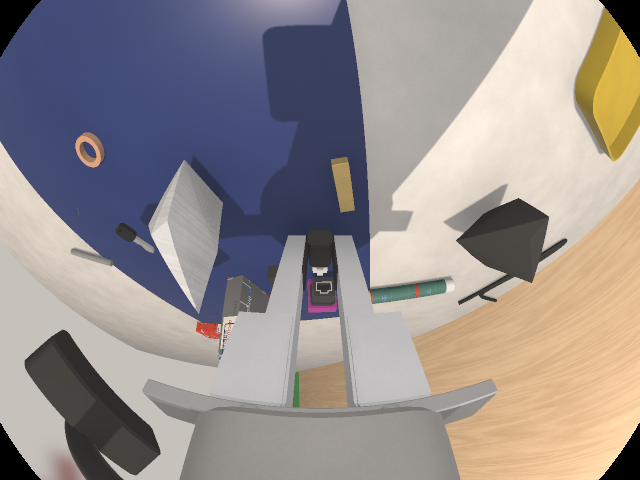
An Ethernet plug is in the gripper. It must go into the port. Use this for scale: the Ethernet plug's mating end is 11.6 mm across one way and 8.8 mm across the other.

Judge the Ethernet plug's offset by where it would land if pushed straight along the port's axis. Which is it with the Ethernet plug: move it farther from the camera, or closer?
Move it closer to the camera, 4.9 mm.

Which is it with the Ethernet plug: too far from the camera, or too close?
Too far from the camera, 4.9 mm.

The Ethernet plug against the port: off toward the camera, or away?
away

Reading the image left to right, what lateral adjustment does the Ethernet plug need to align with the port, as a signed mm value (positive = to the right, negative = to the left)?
+5.6 mm

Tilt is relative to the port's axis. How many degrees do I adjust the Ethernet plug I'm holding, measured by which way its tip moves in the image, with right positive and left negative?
-4°

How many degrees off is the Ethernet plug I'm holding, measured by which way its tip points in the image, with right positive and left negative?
4°

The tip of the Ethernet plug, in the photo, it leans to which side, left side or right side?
right
